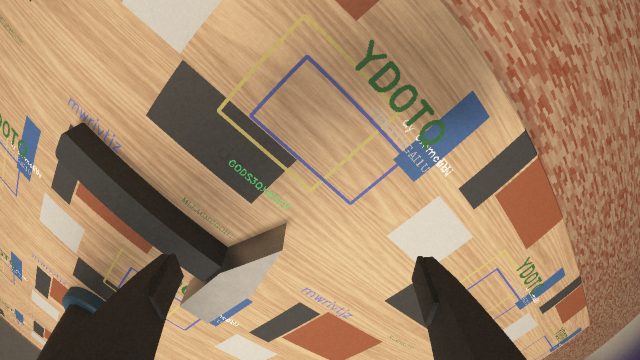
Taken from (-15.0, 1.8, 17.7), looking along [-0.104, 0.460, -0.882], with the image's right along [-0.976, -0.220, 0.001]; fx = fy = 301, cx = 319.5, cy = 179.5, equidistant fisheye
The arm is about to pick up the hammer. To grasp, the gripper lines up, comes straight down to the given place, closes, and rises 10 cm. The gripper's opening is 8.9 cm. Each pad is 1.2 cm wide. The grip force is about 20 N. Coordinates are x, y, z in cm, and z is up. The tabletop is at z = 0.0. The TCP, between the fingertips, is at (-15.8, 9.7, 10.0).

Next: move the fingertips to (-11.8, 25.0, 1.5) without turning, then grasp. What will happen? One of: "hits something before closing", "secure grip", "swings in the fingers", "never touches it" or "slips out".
slips out
